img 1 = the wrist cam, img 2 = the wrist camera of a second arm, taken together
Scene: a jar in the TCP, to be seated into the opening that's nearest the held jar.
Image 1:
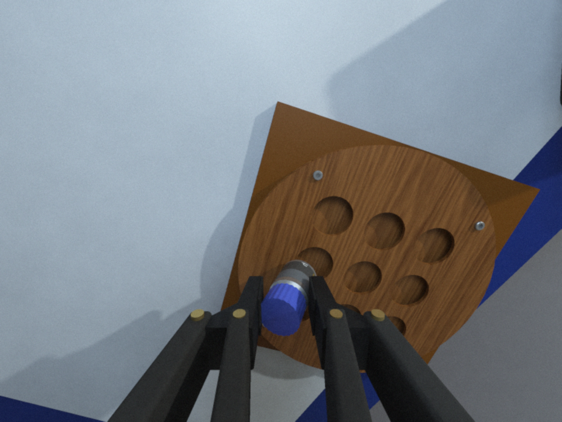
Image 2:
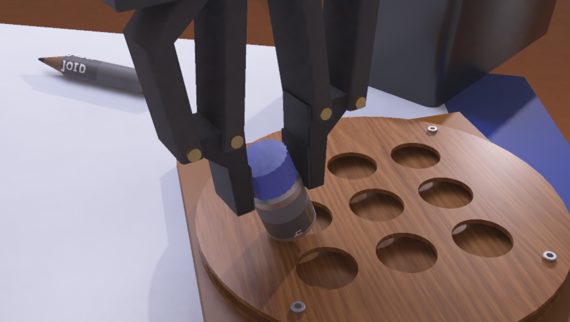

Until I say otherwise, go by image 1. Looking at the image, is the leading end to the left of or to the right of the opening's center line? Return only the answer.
left
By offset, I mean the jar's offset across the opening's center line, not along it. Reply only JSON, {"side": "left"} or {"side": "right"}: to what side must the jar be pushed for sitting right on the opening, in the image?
{"side": "right"}
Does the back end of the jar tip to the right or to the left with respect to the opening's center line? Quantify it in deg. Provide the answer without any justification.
18° left
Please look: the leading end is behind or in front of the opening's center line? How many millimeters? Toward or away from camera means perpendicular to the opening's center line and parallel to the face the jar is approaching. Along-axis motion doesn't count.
3 mm behind
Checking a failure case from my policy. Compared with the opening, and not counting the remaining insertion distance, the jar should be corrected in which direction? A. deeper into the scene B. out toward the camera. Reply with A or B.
B
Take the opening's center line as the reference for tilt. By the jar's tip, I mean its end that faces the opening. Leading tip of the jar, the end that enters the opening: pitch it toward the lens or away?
Toward the lens
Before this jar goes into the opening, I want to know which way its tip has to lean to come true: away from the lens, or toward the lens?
Toward the lens
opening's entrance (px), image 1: x=313, y=264
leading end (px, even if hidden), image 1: x=299, y=274
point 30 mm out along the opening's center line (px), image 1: x=322, y=296
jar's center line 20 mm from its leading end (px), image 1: x=290, y=293
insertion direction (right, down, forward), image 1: [0.00, -0.29, 0.96]
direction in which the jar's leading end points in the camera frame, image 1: [0.32, -0.27, 0.91]
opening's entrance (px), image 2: x=304, y=217
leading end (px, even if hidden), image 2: x=292, y=224
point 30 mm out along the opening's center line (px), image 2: x=303, y=155
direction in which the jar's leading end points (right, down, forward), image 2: [0.31, 0.70, 0.64]
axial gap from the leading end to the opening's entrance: 3 mm
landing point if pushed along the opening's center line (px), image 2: x=292, y=229
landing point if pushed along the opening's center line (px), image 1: x=299, y=271
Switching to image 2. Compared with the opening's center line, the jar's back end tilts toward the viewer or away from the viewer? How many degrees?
10° toward
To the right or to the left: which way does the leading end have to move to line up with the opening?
right
